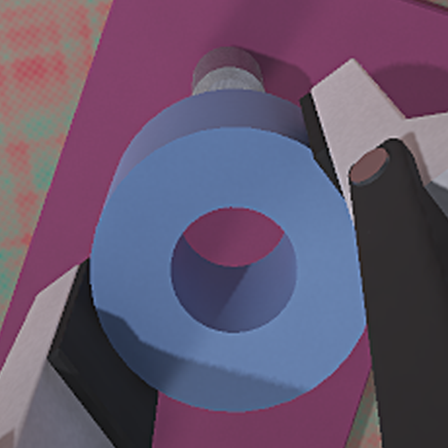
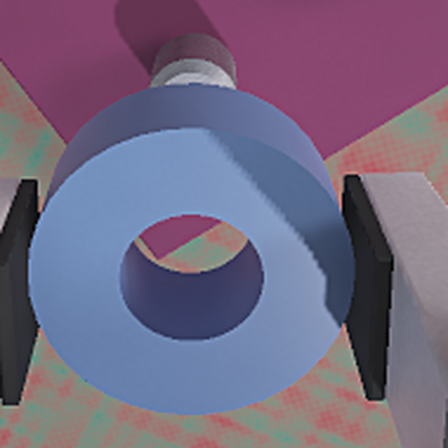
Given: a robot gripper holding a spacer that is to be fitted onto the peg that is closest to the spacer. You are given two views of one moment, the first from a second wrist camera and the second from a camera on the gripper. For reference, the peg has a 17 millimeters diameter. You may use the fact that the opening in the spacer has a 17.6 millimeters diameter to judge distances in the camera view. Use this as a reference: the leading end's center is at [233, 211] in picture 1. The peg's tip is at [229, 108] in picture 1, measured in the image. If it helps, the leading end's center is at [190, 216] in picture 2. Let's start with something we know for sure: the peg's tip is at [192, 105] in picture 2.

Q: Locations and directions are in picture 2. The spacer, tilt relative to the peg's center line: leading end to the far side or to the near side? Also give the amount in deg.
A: Near side, 0.1 deg
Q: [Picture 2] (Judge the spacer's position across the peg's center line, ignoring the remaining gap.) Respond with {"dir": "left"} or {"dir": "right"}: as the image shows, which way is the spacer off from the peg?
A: {"dir": "right"}
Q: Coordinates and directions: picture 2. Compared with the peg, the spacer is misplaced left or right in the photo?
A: Right
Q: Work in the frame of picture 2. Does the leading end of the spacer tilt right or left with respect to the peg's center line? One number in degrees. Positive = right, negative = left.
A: -1.9
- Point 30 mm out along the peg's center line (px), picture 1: [233, 171]
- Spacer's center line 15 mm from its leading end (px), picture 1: [234, 268]
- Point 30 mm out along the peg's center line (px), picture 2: [187, 179]
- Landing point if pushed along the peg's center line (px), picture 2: [196, 103]
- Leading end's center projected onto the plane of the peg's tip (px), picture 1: [227, 113]
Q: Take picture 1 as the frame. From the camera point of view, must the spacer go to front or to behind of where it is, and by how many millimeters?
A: To front, 1 mm
